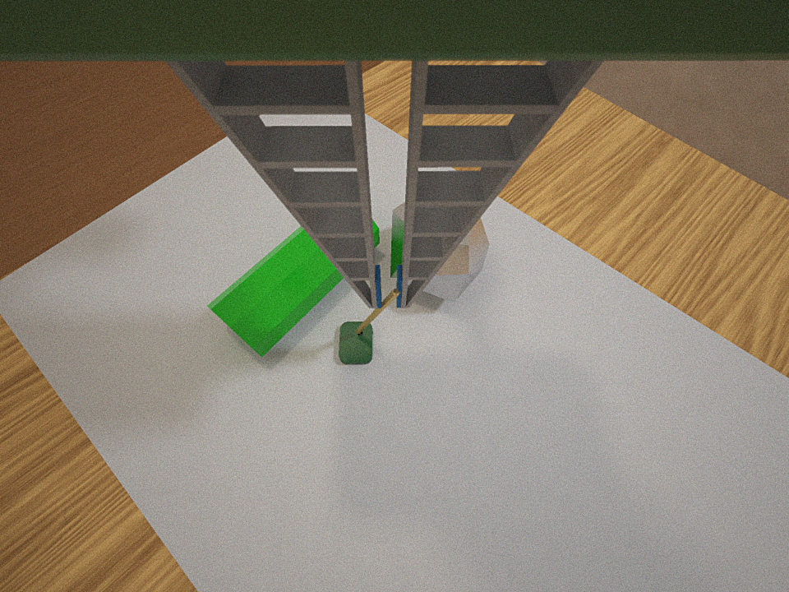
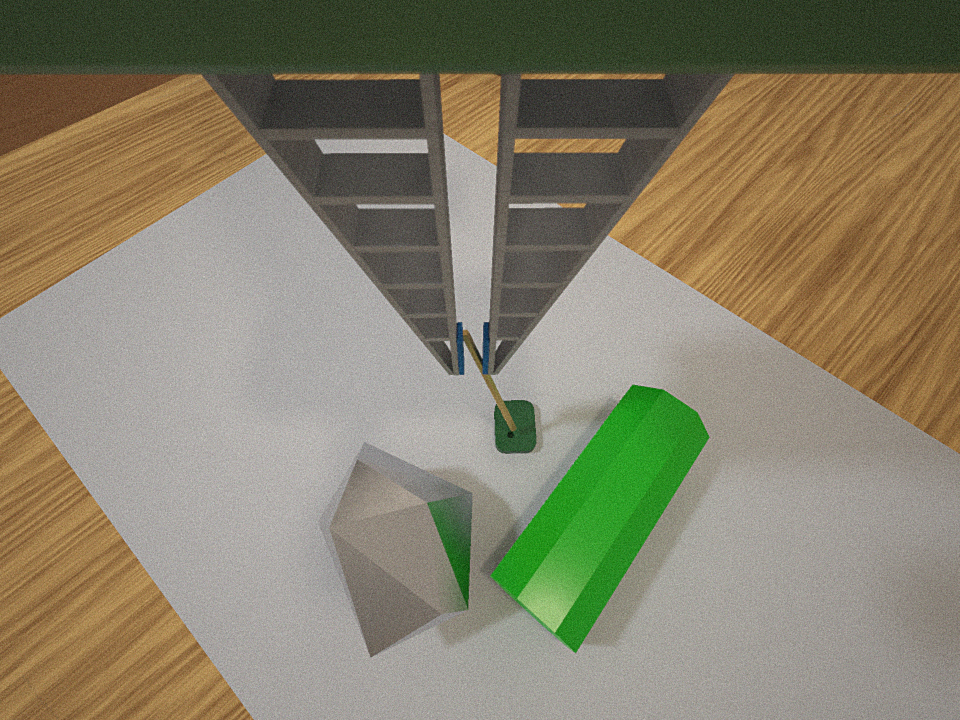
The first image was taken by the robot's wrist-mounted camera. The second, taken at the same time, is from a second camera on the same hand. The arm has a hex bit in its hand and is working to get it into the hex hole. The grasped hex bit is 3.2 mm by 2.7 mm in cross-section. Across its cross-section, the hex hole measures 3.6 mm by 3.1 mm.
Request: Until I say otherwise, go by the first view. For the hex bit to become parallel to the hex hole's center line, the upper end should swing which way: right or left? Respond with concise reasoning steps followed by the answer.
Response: Bottom at [357, 331]
50 mm back along its center line: [381, 307]
If it were straight, that would be at [348, 290]
The difference has a component of 27.8 px right
At about 2.28 px/mm, that's 27.8 / 2.28 = 12.2 mm
Its upper end leans asin(12.2 / 50) = 14° that way, so its bottom points left
=> Left
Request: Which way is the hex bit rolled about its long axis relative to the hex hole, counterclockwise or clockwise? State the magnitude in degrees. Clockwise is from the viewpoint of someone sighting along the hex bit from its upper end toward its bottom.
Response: Hard to tell from this view: probably between 14° clockwise and 21° counterclockwise. I'd look again from closer, or from another side.
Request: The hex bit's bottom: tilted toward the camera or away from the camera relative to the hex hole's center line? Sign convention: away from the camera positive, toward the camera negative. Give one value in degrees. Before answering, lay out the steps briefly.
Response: Bottom at [357, 331]
50 mm back along its center line: [381, 307]
If it were straight, that would be at [348, 290]
The difference has a component of 20.8 px toward the camera
At about 2.04 px/mm, that's 20.8 / 2.04 = 10.2 mm
Its upper end leans asin(10.2 / 50) = 12° that way, so its bottom points away from the camera
=> 12
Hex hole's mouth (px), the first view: [360, 333]
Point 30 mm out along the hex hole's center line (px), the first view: [355, 312]
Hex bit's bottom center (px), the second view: [513, 428]
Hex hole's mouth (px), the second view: [510, 434]
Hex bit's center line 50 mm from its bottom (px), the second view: [483, 369]
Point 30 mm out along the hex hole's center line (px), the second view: [515, 412]
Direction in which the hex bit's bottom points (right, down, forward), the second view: [0.28, 0.55, 0.79]
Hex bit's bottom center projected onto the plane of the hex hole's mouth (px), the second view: [512, 432]
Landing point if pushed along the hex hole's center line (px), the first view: [358, 335]
